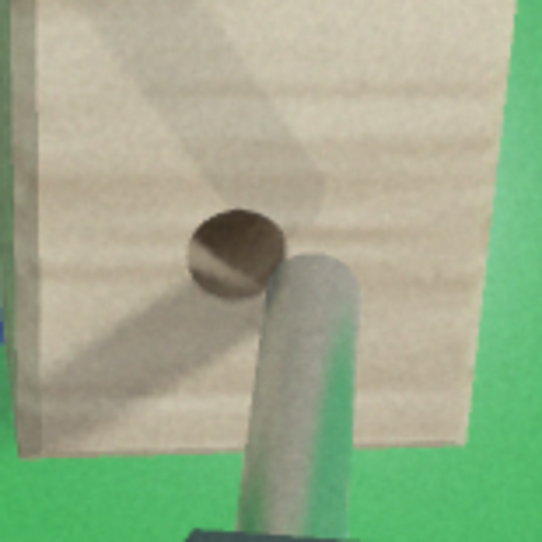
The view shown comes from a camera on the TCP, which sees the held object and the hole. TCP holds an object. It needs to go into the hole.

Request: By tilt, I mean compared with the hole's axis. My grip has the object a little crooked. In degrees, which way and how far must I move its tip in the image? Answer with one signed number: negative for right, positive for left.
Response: 11°
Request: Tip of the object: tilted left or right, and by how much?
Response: Right by 11°
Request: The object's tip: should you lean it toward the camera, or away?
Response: toward
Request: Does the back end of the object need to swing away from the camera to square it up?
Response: Yes
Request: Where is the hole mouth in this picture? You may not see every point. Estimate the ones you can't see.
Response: (236,256)
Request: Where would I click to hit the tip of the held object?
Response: (313,296)
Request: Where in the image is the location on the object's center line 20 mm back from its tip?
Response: (300,432)
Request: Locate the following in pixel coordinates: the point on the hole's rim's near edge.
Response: (223,213)
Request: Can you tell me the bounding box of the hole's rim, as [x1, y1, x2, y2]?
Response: [186, 211, 285, 300]
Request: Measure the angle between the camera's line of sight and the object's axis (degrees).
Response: 27
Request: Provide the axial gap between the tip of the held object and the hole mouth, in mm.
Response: 7.5
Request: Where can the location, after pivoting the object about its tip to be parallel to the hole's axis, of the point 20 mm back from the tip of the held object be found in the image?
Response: (359,441)
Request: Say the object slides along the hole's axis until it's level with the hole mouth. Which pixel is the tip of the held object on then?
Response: (298,248)
